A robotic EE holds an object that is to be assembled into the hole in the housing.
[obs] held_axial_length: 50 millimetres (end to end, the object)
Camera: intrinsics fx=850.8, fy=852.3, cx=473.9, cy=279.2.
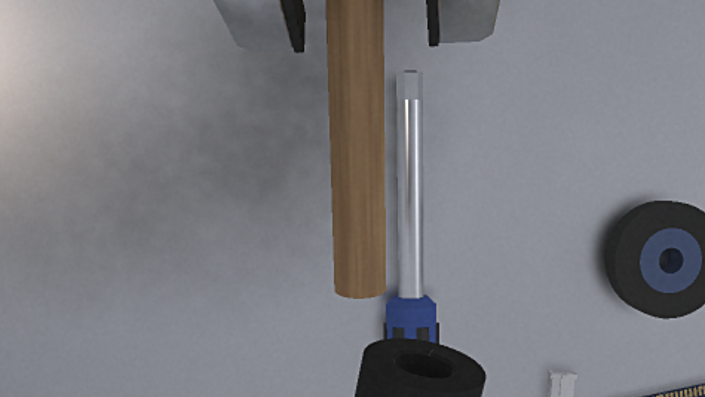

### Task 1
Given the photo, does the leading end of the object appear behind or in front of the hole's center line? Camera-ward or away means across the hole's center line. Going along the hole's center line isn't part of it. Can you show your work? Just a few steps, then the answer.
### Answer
Tip at [360, 289], hole at [425, 363]
Gap along the axis ≈ 5.4 mm
Pushed straight in, it lands at [349, 344]
Its miss has a component of 3.7 px away from the viewer
Scale that way ≈ 4.24 px/mm
Offset = 3.7 / 4.24 = 0.9 mm
=> Behind

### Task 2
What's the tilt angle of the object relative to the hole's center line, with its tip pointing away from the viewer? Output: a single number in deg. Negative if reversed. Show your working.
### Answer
If it were straight, the object would be seen about 72° from end-on
It's seen about 70° from end-on
Its back end leans 72 - 70 = 2° toward the viewer, so its tip points away from the viewer
=> +2

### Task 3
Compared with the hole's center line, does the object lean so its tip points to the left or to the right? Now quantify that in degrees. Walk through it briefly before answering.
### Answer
Tip at [360, 289]
20 mm back along its center line: [355, 57]
If it were straight, that would be at [404, 62]
The difference has a component of 48.0 px to the left
At about 12.37 px/mm, that's 48.0 / 12.37 = 3.9 mm
Its back end leans asin(3.9 / 20) = 11° that way, so its tip points to the right
=> Right, 11°
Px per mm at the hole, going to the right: 11.1
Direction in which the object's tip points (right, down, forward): [-0.02, 0.94, 0.33]
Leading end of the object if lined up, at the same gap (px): [437, 308]
